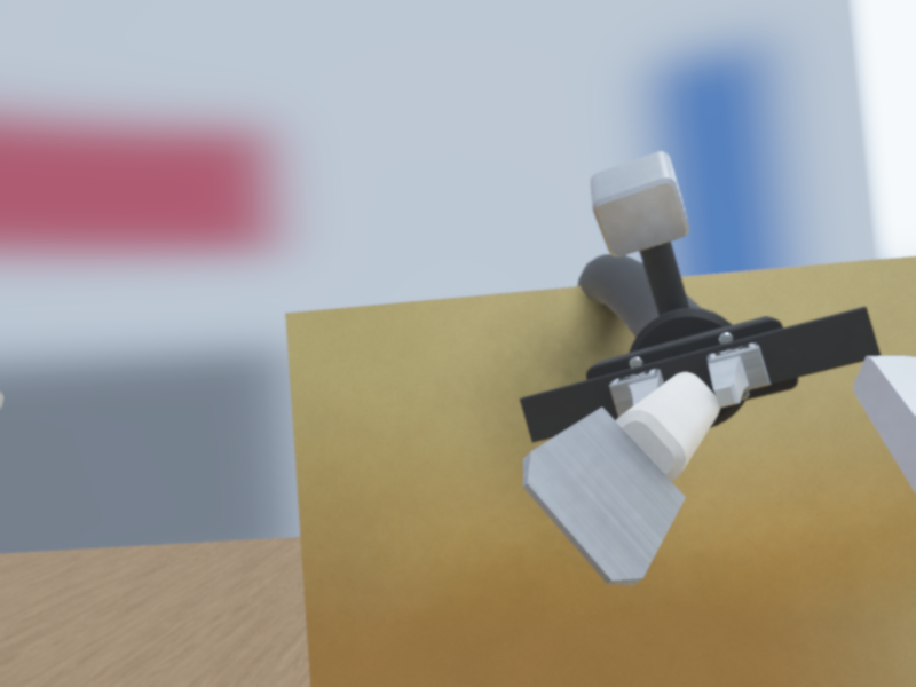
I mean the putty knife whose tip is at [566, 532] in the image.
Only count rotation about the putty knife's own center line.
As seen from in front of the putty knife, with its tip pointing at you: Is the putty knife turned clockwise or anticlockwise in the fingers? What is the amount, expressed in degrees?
Anticlockwise, 28 deg

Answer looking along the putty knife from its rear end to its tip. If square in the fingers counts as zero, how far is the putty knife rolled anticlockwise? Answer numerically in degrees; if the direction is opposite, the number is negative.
-28

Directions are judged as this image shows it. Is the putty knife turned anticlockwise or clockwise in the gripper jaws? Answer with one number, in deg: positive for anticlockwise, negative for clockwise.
28
